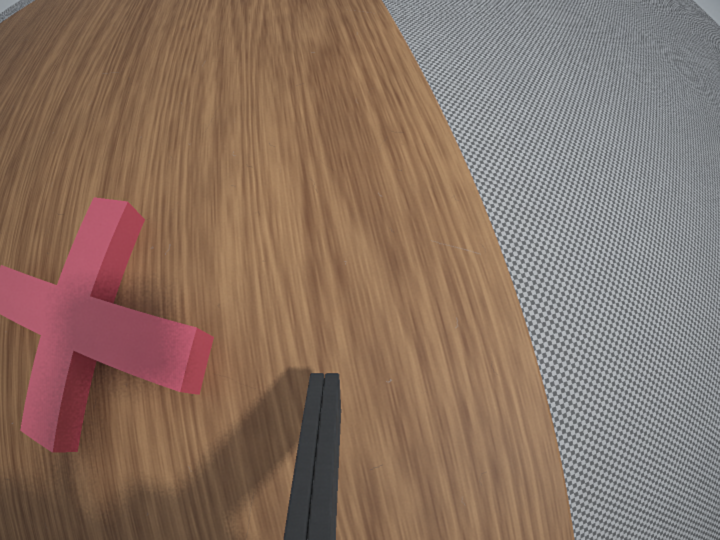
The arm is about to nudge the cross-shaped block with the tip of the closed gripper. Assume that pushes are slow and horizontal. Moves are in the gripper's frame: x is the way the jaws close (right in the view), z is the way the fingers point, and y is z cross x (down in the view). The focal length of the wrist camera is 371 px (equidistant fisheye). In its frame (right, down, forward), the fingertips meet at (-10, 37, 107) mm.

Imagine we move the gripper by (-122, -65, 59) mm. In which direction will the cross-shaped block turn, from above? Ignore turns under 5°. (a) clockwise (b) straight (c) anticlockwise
c
